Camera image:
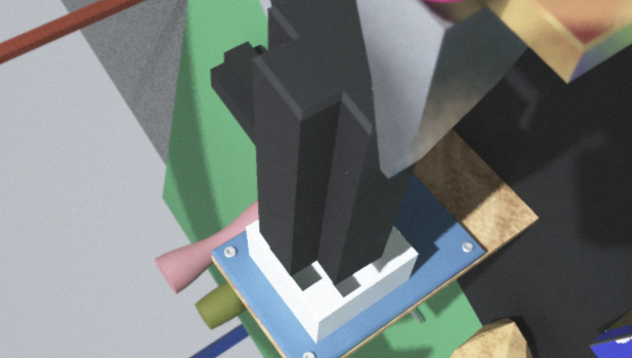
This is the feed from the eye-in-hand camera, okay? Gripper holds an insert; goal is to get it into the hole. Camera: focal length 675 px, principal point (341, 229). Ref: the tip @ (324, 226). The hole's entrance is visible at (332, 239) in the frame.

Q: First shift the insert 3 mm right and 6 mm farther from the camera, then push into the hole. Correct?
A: Not yet. Swing the insert's tail end 2° farther from the camera, pivoting on its tip. Roll it 2° counterclockwise, as seen from its tail end. Then make that move, and guide it straight in.
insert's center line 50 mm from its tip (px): (337, 145)
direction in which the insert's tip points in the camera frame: [-0.09, 0.43, 0.90]
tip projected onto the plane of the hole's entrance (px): (321, 253)
